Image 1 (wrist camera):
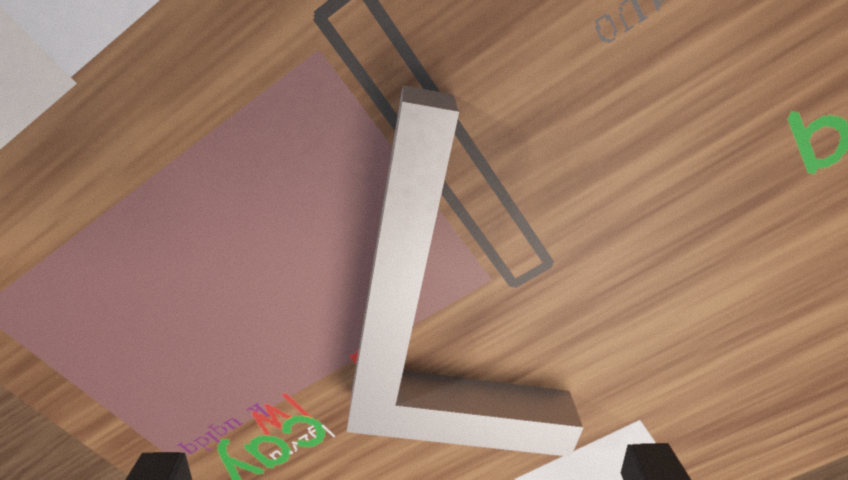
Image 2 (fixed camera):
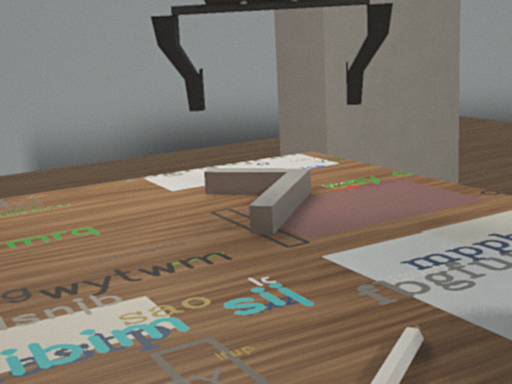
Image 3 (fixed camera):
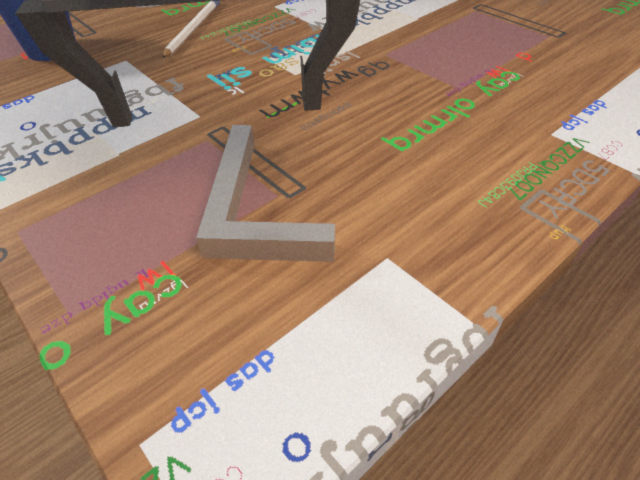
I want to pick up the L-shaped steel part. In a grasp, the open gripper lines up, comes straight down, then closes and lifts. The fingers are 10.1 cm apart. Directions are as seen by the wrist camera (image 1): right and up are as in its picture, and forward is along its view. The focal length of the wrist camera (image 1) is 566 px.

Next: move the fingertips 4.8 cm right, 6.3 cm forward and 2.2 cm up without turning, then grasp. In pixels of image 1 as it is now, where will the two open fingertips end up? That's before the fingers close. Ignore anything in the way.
(405, 329) and (696, 325)

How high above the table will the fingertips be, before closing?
0.8 cm

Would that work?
No

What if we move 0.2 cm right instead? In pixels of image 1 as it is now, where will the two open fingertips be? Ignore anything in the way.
(197, 467) and (630, 459)
